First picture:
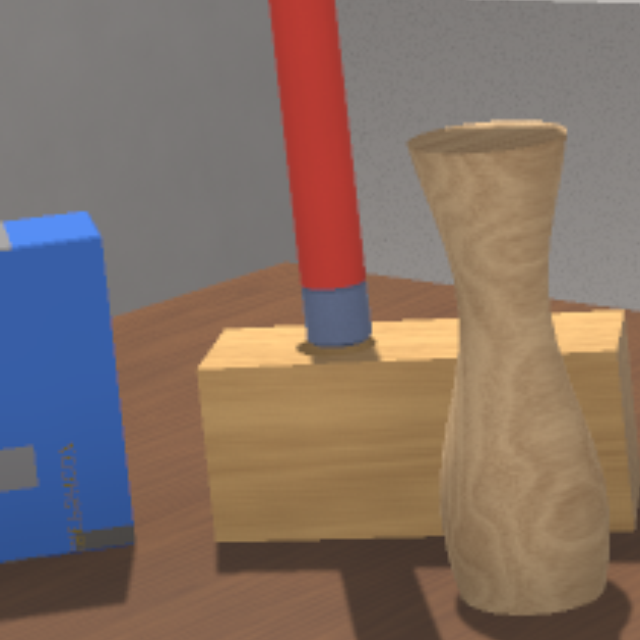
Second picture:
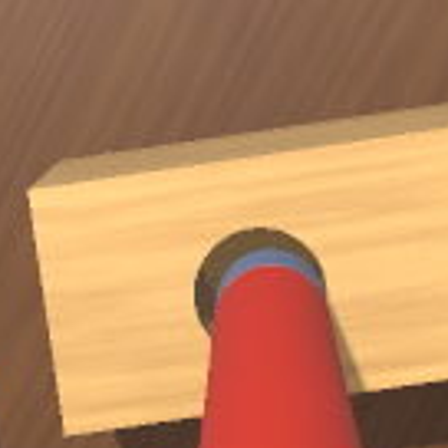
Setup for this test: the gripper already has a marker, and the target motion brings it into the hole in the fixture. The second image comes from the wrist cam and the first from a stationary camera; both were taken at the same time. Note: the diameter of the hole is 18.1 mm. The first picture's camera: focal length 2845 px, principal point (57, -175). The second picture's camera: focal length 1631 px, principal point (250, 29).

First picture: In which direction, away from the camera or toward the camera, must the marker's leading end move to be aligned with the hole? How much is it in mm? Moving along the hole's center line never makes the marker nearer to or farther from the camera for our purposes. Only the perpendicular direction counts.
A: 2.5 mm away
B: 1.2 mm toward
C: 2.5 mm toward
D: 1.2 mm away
D

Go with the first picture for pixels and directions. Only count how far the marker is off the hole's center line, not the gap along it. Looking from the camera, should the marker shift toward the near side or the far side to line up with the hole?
Far side
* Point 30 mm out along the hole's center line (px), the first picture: (322, 213)
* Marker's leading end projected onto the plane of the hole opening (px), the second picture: (270, 300)
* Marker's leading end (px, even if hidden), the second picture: (270, 302)
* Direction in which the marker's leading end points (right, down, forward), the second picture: [0.00, -0.03, 1.00]
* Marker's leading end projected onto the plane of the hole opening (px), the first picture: (340, 345)
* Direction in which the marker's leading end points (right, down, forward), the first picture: [0.12, 0.99, 0.07]
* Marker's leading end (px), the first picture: (340, 339)
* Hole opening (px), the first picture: (336, 345)
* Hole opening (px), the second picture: (260, 294)
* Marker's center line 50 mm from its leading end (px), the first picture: (315, 119)
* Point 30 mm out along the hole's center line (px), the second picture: (263, 341)
